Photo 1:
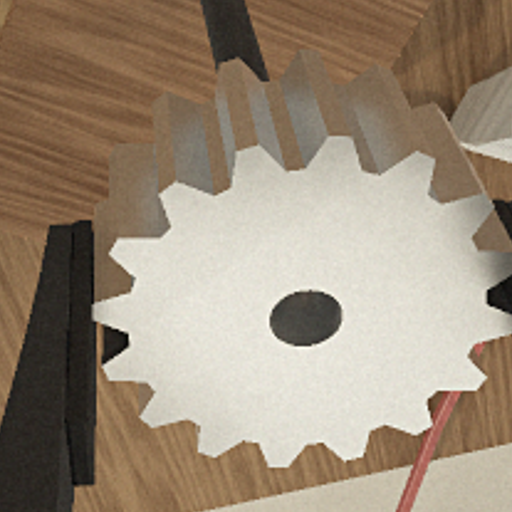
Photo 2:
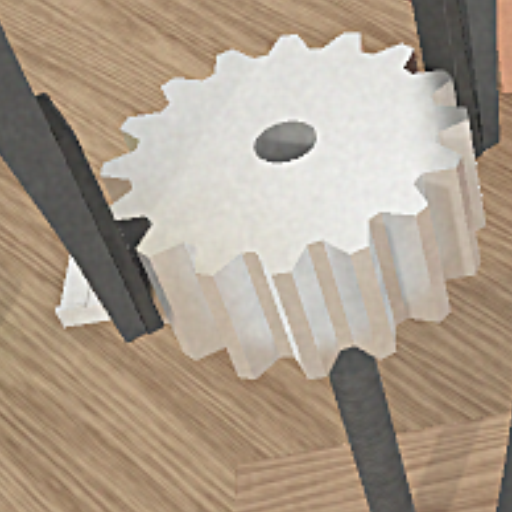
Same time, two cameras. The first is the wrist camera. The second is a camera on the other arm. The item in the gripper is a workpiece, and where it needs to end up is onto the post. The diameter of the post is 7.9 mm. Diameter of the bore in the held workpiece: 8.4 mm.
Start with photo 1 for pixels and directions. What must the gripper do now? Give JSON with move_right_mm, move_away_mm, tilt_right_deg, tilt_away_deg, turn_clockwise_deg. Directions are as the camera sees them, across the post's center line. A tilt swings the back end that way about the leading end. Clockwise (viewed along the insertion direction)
{"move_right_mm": 0.0, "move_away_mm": 0.0, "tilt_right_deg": 1, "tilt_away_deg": 0, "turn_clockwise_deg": 0}
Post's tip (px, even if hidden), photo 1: (255, 123)
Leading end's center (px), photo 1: (281, 218)
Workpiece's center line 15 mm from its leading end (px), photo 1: (299, 291)
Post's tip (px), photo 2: (349, 356)
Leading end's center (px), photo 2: (317, 246)
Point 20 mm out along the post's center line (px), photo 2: (323, 267)
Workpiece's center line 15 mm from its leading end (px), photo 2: (293, 168)
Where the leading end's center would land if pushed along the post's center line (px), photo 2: (349, 356)
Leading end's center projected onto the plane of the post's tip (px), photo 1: (255, 123)
